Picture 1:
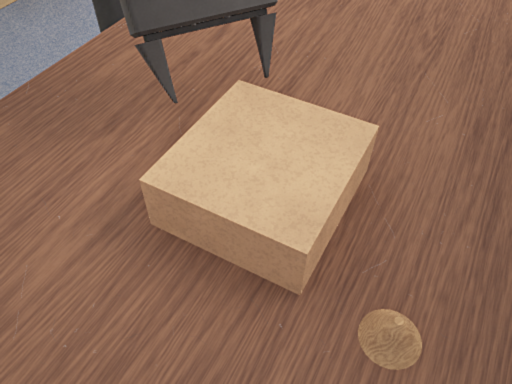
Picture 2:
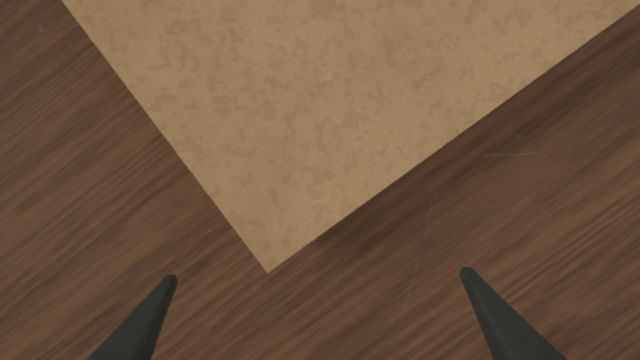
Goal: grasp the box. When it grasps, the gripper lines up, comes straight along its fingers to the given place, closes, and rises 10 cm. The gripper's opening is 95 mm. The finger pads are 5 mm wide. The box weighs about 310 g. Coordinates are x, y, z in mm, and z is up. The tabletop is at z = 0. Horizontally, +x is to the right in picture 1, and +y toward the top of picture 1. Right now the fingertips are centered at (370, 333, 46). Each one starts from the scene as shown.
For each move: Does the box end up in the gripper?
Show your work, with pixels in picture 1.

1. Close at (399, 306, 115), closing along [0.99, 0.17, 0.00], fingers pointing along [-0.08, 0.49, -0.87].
Open fingertips: (195, 44) and (307, 36)
Their height above the table: 115 mm
Way in: clear.
Between the pads: nothing. They close 116 mm to the side of it.
Answer: No.

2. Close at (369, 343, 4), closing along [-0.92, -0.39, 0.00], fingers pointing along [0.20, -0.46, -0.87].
Open fingertips: (180, 128) and (263, 107)
Their height above the table: 4 mm
Way in: clear.
Between the pads: nothing. They close 15 mm to the side of it.
Answer: No.
